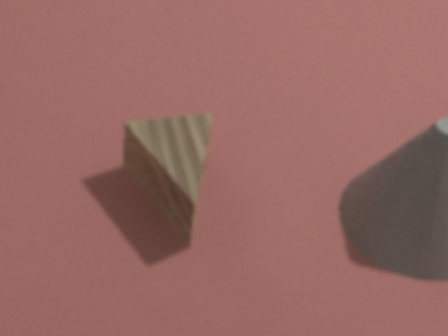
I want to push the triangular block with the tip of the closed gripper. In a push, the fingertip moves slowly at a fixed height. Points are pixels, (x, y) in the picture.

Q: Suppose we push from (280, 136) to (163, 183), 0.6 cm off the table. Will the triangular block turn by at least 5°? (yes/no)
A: yes
